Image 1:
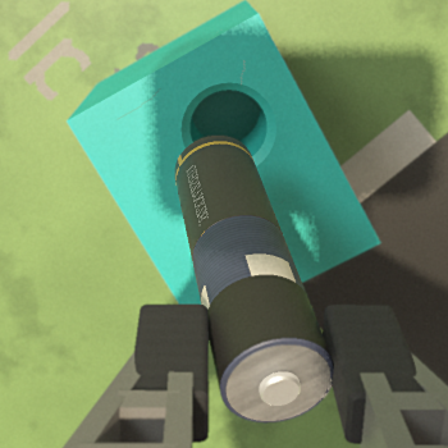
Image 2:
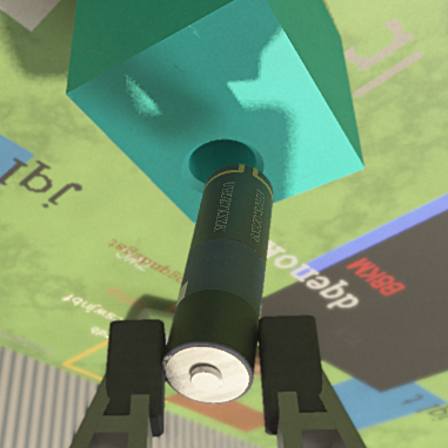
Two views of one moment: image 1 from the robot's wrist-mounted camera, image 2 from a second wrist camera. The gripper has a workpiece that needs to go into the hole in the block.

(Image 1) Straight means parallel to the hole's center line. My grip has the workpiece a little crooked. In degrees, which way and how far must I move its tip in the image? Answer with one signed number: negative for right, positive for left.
-8°
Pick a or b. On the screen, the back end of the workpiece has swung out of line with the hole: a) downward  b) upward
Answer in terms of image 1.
a
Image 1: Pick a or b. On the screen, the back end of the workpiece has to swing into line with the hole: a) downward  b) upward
b
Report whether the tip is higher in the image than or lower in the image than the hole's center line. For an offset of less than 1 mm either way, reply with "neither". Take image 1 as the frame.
lower
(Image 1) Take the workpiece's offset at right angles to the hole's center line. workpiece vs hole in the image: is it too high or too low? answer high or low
low
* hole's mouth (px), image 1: (228, 129)
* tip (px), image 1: (214, 169)
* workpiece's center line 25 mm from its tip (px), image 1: (240, 256)
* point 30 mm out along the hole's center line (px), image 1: (235, 174)
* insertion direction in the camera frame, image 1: [0.01, -0.26, 0.97]
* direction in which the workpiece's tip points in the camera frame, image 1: [-0.13, -0.50, 0.85]
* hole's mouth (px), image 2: (222, 169)
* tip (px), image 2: (238, 193)
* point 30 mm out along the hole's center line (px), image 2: (227, 283)
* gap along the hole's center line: 0.011 m
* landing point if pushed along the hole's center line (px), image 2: (236, 153)
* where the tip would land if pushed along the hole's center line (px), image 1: (213, 153)
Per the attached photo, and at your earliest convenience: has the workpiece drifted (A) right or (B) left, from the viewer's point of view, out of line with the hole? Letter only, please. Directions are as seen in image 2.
A
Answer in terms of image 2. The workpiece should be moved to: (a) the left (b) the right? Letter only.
a
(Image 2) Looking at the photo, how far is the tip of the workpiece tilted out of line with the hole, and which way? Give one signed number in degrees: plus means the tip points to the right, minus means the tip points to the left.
8°
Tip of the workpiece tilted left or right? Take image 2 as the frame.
Right
